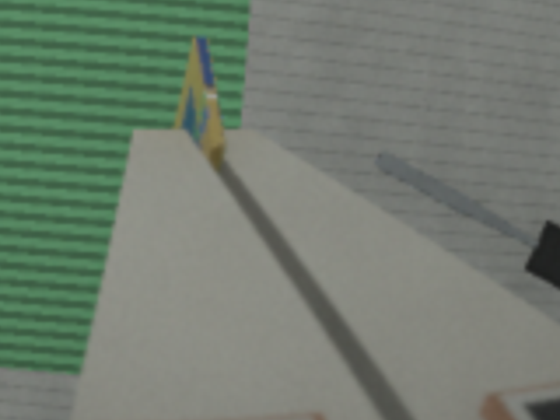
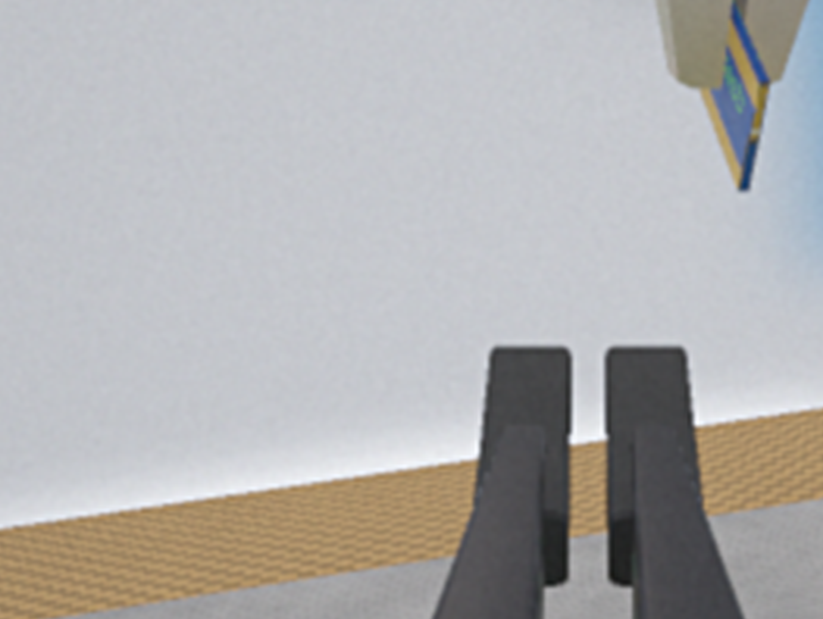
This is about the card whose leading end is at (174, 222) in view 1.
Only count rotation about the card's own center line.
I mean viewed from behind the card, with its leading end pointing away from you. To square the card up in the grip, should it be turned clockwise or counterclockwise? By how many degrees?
Counterclockwise, 4 degrees
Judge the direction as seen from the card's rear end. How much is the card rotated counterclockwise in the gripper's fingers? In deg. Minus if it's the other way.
-4
